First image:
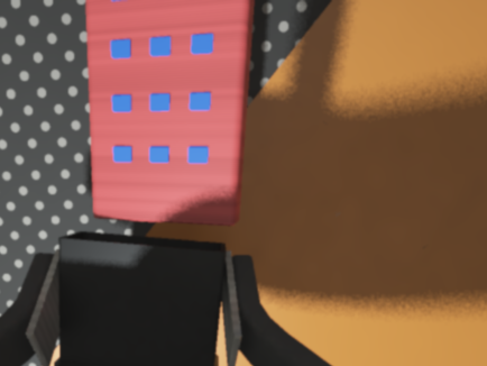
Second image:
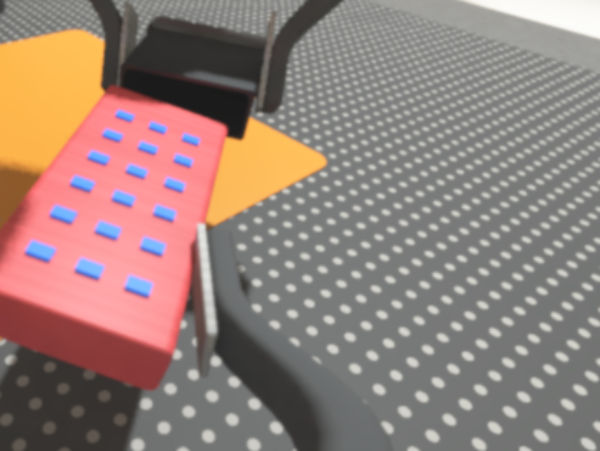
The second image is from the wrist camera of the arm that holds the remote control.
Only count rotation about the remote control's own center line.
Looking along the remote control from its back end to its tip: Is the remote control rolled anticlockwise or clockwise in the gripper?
clockwise
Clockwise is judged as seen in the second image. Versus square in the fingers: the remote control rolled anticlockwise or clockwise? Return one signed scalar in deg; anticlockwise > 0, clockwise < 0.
-13
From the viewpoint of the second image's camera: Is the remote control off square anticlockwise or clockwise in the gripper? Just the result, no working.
clockwise
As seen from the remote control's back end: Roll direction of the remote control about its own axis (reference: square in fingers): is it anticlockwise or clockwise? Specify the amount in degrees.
clockwise, 13 degrees
